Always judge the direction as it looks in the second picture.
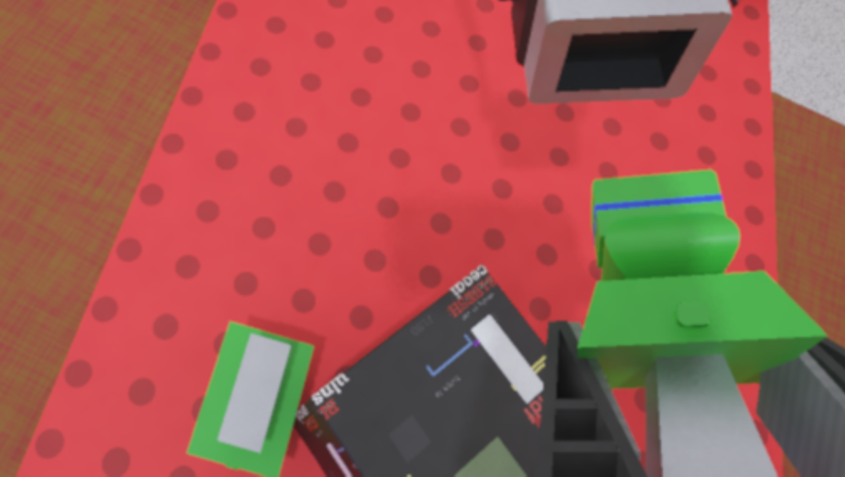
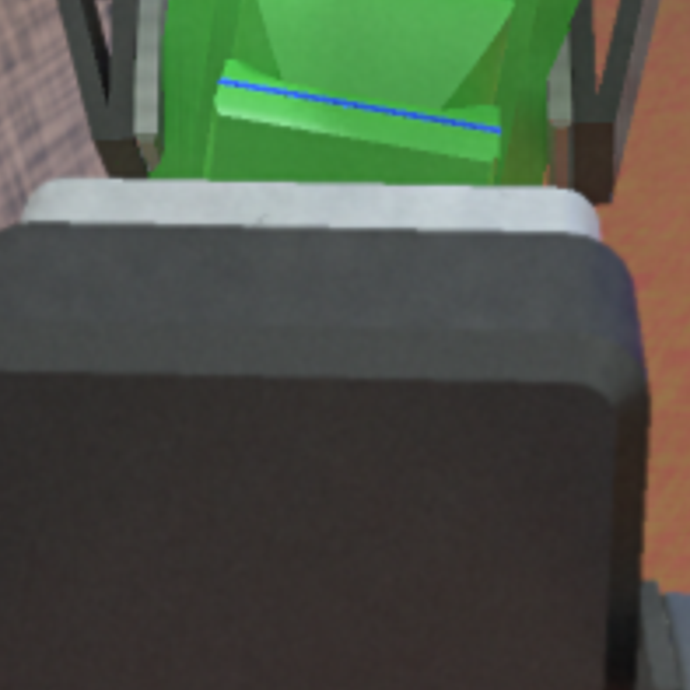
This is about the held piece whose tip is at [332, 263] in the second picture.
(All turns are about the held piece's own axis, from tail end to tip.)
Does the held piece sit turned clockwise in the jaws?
Yes
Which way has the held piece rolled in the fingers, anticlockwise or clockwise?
Clockwise
